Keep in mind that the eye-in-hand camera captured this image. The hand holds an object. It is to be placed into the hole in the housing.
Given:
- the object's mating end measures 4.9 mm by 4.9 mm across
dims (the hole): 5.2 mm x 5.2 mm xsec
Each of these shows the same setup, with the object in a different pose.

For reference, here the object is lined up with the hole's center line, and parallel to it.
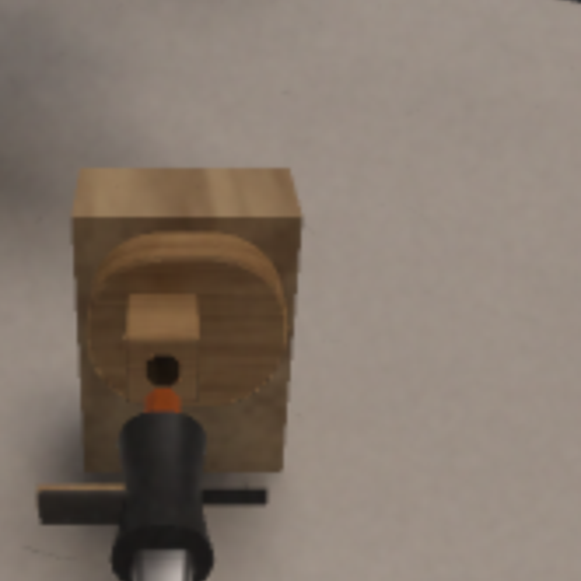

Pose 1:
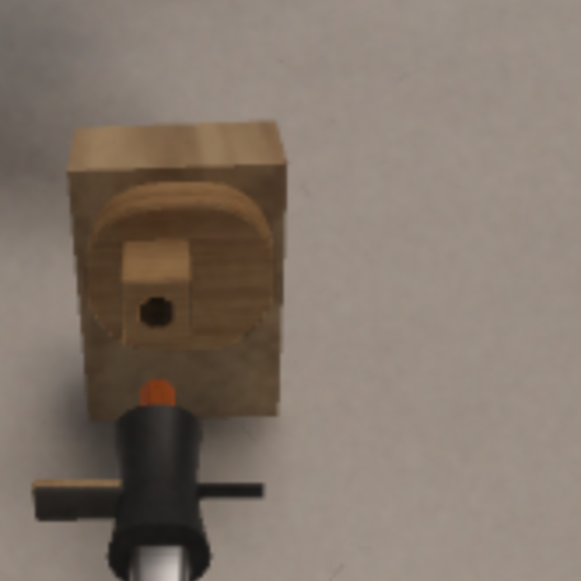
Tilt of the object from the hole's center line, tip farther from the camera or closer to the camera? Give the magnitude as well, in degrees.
Closer, 0.8°
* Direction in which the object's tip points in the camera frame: [-0.01, -0.62, 0.78]

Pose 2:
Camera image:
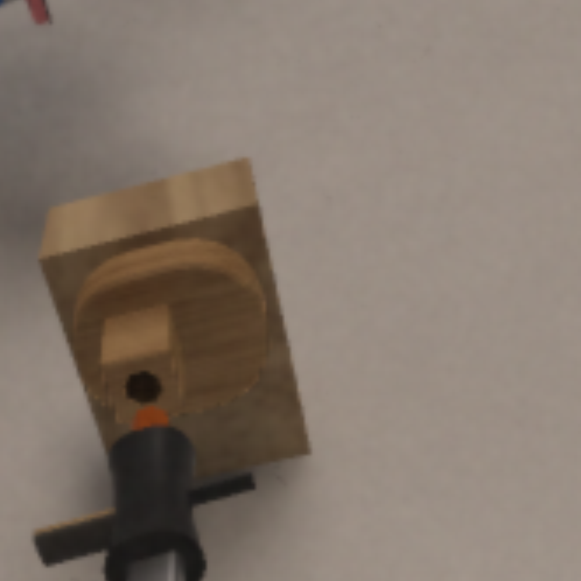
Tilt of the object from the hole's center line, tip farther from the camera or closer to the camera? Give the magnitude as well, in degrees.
Farther, 3.4°
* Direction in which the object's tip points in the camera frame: [-0.02, -0.56, 0.83]

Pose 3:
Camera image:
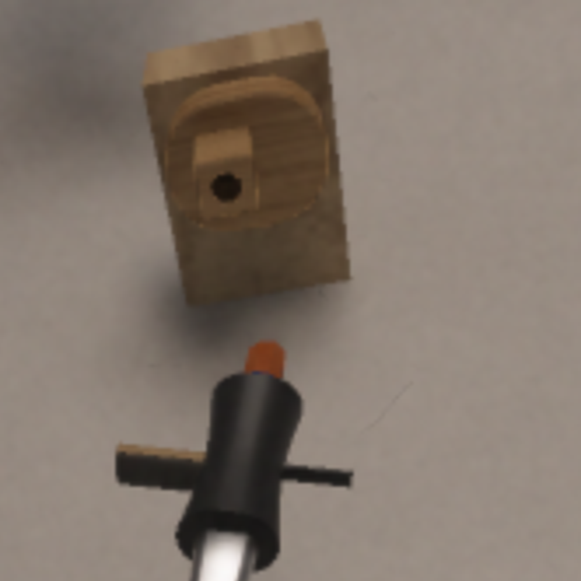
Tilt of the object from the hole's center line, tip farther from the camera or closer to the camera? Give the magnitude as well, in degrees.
Closer, 6.2°
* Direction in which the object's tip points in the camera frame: [0.19, -0.71, 0.68]

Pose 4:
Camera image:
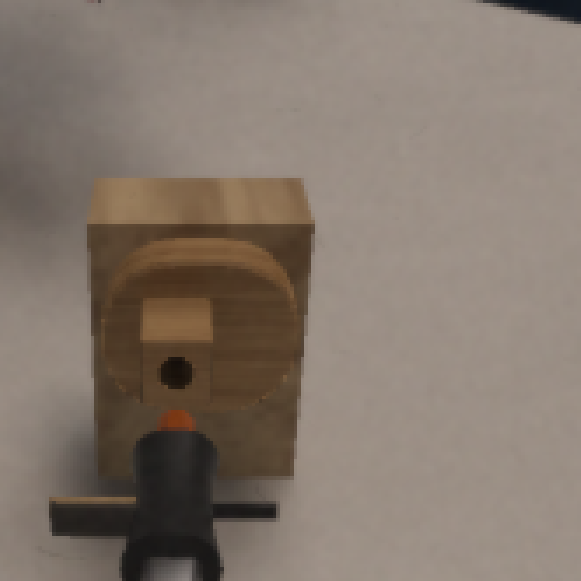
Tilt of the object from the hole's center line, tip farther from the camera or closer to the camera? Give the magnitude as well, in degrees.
Farther, 2.3°
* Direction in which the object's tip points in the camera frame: [0.03, -0.56, 0.83]

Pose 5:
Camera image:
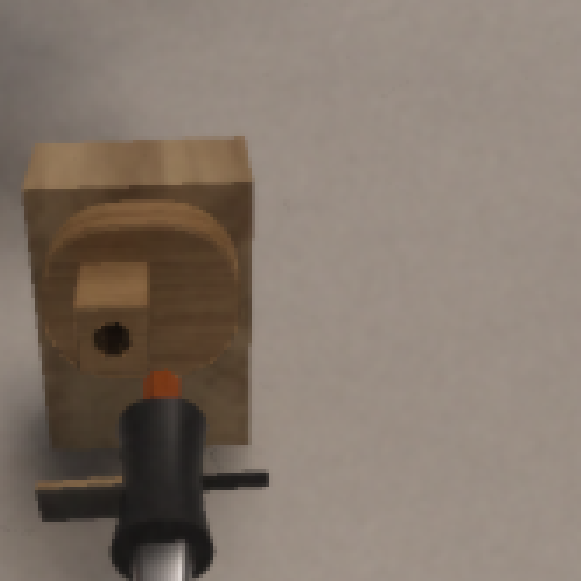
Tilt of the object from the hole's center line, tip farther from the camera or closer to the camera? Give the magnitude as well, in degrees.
Closer, 2.9°
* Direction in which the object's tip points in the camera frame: [0.00, -0.65, 0.76]

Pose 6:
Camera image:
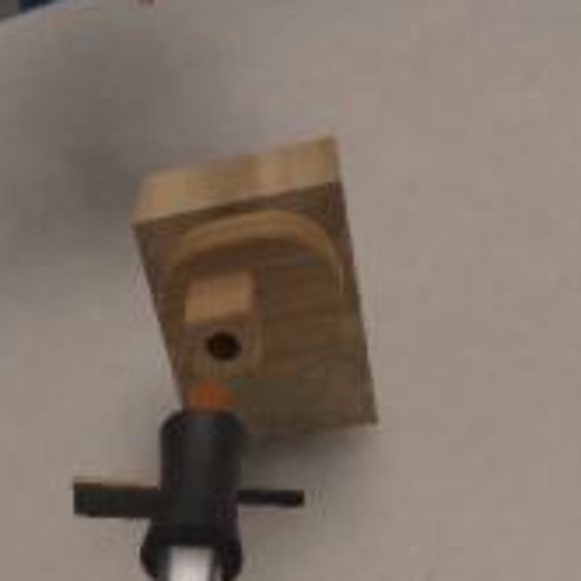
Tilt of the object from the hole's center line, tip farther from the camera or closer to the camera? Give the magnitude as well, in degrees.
Farther, 0.1°
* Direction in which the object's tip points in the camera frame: [0.08, -0.61, 0.78]

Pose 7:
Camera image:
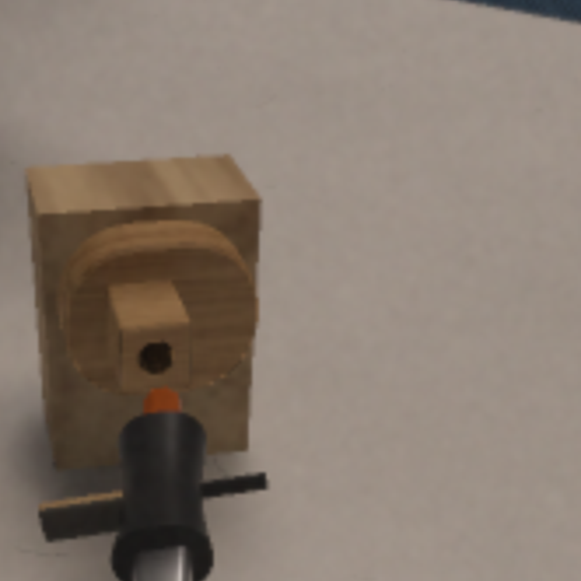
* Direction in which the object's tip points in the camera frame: [0.00, -0.60, 0.80]
